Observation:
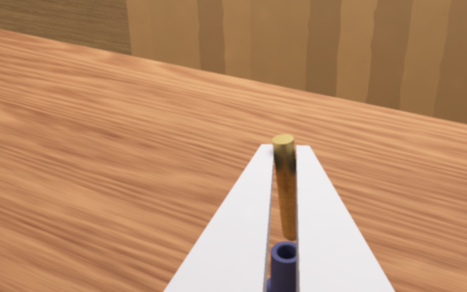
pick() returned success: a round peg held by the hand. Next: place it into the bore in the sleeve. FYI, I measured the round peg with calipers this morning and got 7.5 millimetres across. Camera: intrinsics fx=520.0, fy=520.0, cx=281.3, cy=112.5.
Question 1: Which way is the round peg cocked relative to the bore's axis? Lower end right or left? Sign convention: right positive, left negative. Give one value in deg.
6
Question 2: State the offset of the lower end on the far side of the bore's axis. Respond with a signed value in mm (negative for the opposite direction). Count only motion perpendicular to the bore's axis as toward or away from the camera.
-4
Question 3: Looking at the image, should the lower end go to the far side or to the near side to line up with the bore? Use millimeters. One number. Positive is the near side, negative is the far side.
-4
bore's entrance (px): (286, 251)
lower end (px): (292, 238)
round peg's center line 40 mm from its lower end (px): (283, 143)
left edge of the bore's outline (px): (276, 251)
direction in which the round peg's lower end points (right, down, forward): [0.09, 0.91, 0.40]
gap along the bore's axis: 10 mm
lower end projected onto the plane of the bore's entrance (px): (292, 259)
